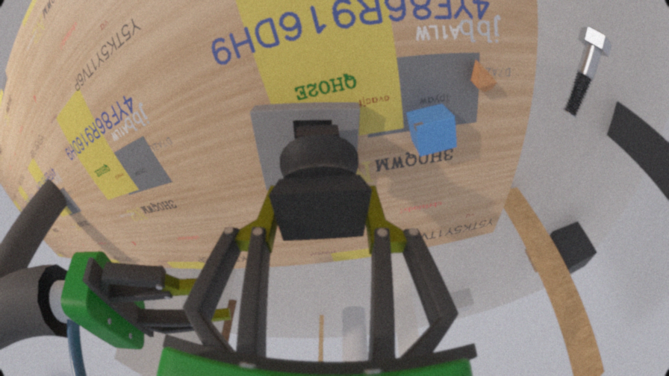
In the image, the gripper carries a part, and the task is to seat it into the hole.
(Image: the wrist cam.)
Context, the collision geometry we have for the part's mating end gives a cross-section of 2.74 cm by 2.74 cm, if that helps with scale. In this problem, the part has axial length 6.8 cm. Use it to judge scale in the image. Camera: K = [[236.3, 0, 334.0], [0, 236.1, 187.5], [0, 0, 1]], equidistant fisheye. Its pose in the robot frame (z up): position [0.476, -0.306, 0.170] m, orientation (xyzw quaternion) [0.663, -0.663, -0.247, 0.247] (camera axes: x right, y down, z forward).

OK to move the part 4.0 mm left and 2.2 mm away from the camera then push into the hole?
Not yet. Swing the part's tail end 5° left and 5° toward the camera, pivoting on its tip. Then make that move, and push it straight in.
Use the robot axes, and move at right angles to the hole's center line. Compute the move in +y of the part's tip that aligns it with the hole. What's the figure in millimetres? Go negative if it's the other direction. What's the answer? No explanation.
4.3
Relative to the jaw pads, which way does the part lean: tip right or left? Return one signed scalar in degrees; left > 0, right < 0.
4
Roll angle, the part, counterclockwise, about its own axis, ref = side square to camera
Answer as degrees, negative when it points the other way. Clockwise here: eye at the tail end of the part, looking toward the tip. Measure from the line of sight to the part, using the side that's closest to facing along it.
0
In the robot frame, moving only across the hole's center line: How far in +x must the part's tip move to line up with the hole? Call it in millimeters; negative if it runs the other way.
-1.5
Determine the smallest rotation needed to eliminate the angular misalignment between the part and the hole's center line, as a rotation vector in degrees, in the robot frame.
[-4, 6, 0]
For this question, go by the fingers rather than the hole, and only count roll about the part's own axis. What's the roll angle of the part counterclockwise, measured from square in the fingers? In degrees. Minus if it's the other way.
0
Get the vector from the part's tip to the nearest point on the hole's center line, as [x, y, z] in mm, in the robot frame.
[-1.5, 4.3, 0.0]
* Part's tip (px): [318, 140]
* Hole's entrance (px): [313, 137]
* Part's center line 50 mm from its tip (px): [320, 192]
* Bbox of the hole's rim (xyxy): [293, 120, 331, 152]
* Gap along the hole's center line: 8.4 mm
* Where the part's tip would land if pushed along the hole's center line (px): [318, 135]
